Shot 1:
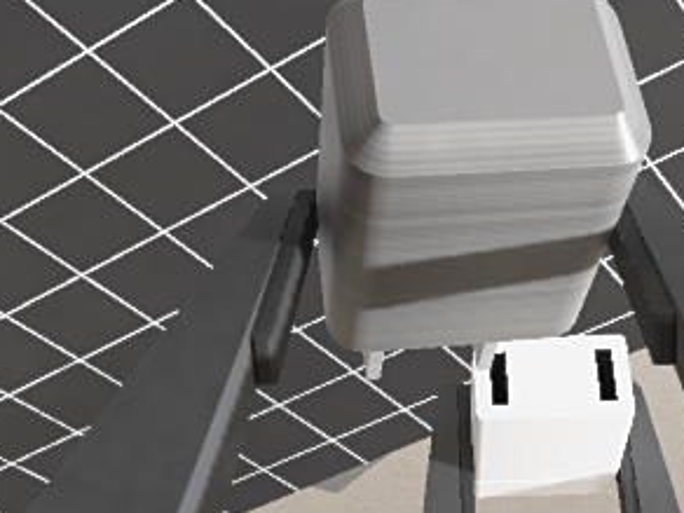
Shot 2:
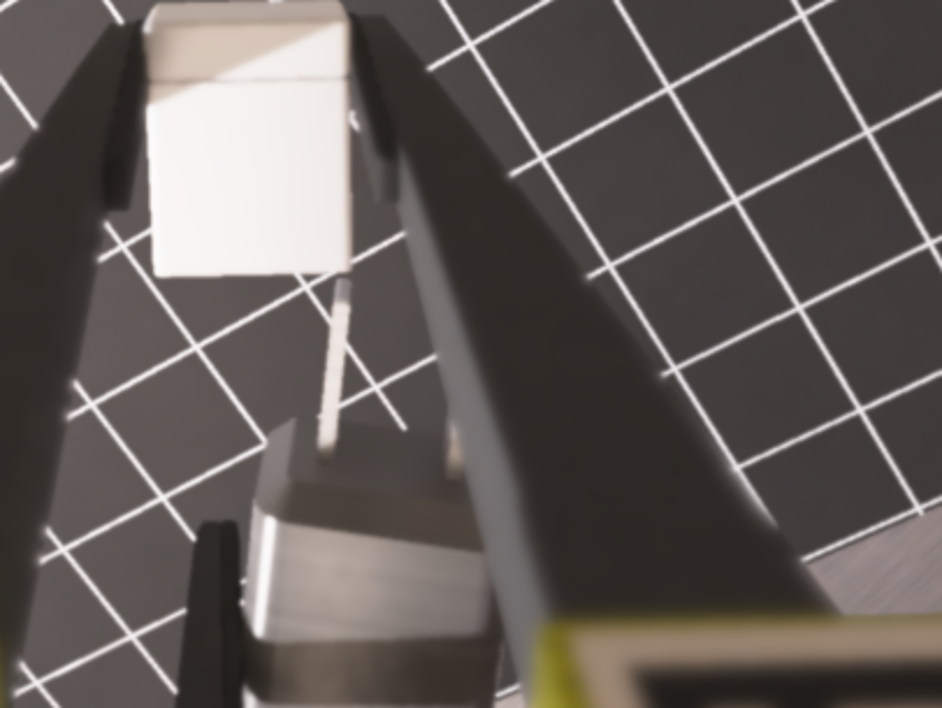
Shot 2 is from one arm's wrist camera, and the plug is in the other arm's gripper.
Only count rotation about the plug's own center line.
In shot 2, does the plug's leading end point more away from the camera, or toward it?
toward

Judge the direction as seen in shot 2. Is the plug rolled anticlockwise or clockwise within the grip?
clockwise
